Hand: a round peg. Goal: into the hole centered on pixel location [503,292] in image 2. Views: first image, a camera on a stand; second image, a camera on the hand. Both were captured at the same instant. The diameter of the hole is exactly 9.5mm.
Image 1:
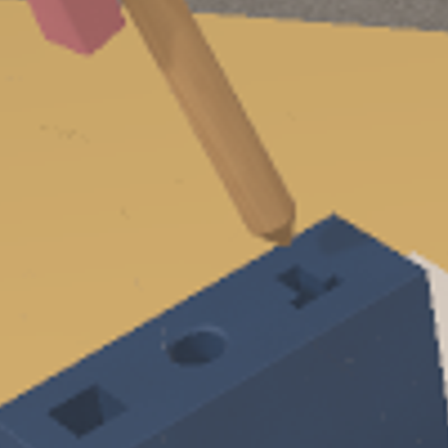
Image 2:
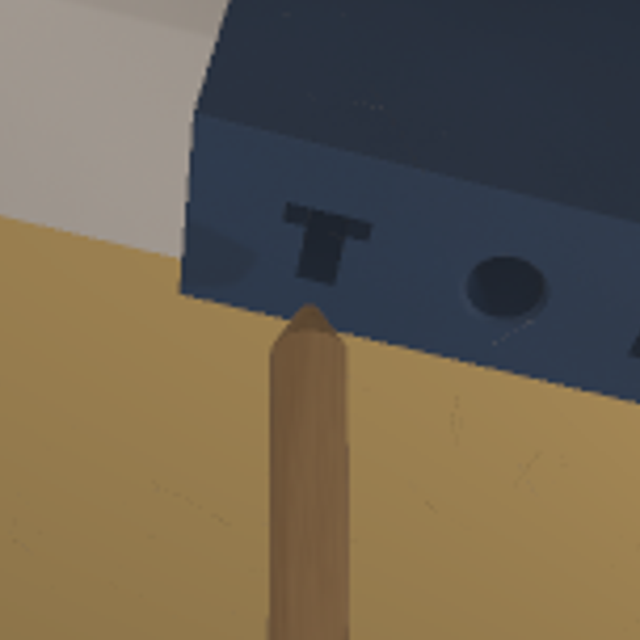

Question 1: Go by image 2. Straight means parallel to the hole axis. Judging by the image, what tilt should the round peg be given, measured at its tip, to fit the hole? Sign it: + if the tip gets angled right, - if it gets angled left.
10°
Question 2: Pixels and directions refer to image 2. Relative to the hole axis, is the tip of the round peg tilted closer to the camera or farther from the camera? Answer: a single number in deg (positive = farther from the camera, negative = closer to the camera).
-15
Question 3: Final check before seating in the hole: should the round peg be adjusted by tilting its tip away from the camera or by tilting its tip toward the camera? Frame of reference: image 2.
It should be adjusted by tilting its tip 15° away from the camera.
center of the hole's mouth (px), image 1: (198, 345)
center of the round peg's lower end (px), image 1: (286, 243)
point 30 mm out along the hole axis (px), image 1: (170, 198)
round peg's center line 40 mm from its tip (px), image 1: (184, 56)
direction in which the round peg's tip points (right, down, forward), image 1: [0.40, 0.85, 0.34]
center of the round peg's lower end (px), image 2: (309, 309)
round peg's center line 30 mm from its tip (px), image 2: (308, 545)
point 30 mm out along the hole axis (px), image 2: (480, 484)
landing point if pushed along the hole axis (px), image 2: (318, 269)
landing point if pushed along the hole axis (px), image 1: (291, 276)
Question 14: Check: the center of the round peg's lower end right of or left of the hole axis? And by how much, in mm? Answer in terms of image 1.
right, 17.8 mm
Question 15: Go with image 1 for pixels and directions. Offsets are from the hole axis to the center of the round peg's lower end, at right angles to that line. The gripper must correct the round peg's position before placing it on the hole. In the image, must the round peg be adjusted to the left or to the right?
To the left
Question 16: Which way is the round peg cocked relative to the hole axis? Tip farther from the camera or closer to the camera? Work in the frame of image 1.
closer
